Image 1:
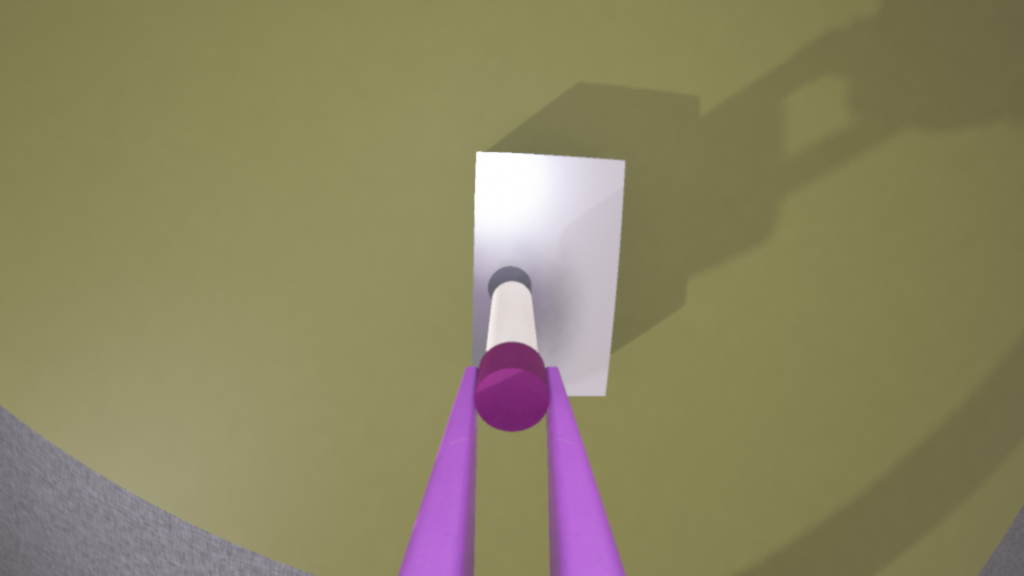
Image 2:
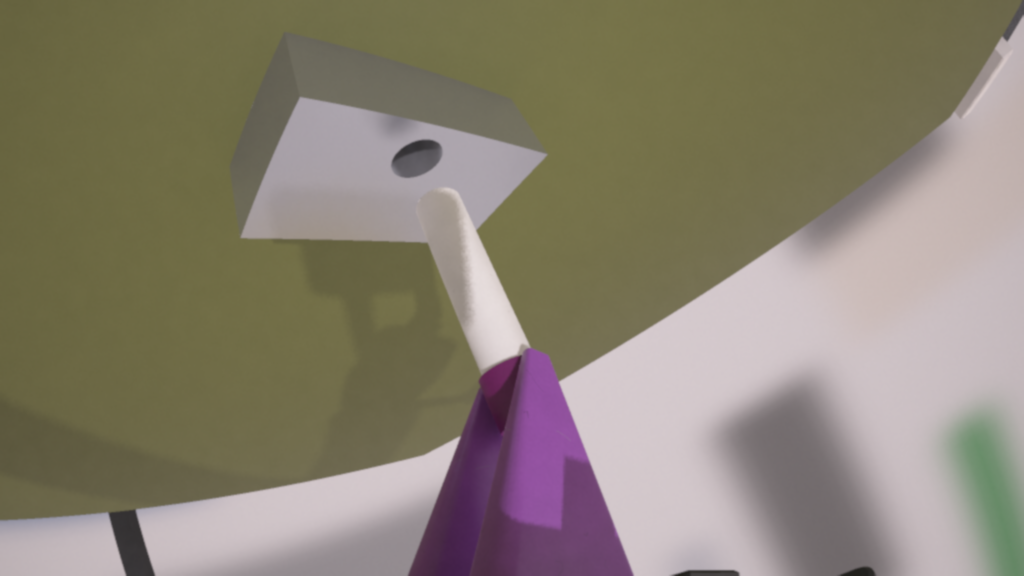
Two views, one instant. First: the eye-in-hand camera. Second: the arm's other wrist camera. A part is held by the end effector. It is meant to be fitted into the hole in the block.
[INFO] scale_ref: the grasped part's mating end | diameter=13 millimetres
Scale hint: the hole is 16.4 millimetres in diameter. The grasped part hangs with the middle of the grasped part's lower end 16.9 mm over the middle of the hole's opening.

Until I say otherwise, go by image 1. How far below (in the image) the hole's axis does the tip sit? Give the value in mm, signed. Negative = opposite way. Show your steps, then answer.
Tip at [512, 299], hole at [510, 287]
Gap along the axis ≈ 16.9 mm
Pushed straight in, it lands at [510, 287]
Its miss has a component of 0.2 px up in the image
Scale that way ≈ 2.65 px/mm
Offset = 0.2 / 2.65 = 0.1 mm
So: -0.1

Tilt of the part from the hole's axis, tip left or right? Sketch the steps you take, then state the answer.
Tip at [512, 299]
50 mm back along its center line: [512, 367]
If it were straight, that would be at [519, 352]
The difference has a component of 7.8 px left
At about 4.23 px/mm, that's 7.8 / 4.23 = 1.8 mm
Its back end leans asin(1.8 / 50) = 2° that way, so its tip points right
So: Right

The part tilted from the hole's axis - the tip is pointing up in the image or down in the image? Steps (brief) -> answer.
Tip at [512, 299]
50 mm back along its center line: [512, 367]
If it were straight, that would be at [519, 352]
The difference has a component of 15.1 px down in the image
At about 3.92 px/mm, that's 15.1 / 3.92 = 3.9 mm
Its back end leans asin(3.9 / 50) = 4° that way, so its tip points up in the image
So: Up
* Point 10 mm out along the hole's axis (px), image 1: [511, 294]
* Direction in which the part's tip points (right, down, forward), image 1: [0.00, -0.30, 0.95]
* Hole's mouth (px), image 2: [417, 159]
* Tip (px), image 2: [436, 202]
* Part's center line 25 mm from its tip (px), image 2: [467, 273]
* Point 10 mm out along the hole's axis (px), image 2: [428, 183]
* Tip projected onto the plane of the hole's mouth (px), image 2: [417, 159]
